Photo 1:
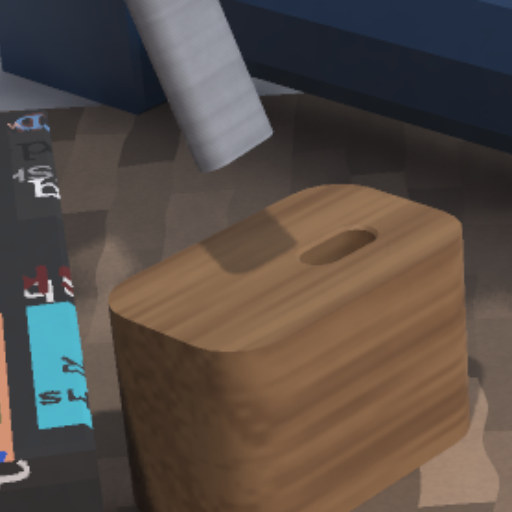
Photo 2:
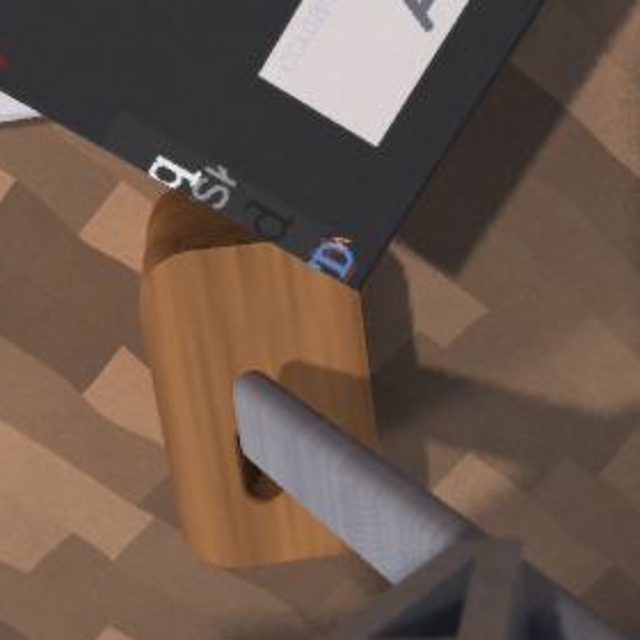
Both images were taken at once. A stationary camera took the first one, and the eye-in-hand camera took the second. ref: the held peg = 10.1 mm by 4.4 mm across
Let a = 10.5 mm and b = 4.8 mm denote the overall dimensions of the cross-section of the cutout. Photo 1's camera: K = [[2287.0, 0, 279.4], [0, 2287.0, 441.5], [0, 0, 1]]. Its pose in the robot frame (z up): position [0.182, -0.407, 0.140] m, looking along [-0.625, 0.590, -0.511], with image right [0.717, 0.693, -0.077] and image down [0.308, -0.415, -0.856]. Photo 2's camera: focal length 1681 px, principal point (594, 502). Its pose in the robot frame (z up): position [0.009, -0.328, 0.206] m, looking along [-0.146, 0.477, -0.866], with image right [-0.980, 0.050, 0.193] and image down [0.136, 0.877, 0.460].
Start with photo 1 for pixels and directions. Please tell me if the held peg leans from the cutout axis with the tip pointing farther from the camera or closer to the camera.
Closer

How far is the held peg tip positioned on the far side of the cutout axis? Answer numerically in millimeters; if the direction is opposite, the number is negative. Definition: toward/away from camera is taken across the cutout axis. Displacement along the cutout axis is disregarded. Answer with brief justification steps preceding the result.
Photo 1: tip at (236, 151), cutout at (337, 244)
Photo 2: tip at (256, 416), cutout at (262, 462)
Let g be the gap along the axis, d the offset away from photo 1's camera, and s the offset to the right in photo 1
s ≈ -10.3 mm
In photo 1 it looks 10.7 mm out along the axis: 0.9 g + 0.44 d + 0.01 s = 10.7
In photo 2 it looks -0.3 mm across the axis (right is positive): 0.78 d - 0.62 s = -0.3
Solving: g = 16.2 mm, d = -8.6 mm
So: -8.6

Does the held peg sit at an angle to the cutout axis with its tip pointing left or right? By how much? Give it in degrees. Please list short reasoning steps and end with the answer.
Tip at (236, 151)
10 mm back along its center line: (199, 66)
If it were straight, that would be at (227, 63)
The difference has a component of 28.4 px left
At about 9.53 px/mm, that's 28.4 / 9.53 = 3.0 mm
Its back end leans asin(3.0 / 10) = 17° that way, so its tip points right
So: Right, 17 deg
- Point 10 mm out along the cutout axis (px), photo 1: (331, 163)
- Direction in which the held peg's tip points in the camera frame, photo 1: [0.38, 0.86, 0.35]
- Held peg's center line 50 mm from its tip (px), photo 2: (453, 571)
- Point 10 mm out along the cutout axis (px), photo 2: (263, 501)
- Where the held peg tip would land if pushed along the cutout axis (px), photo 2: (254, 357)
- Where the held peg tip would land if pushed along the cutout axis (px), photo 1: (248, 286)
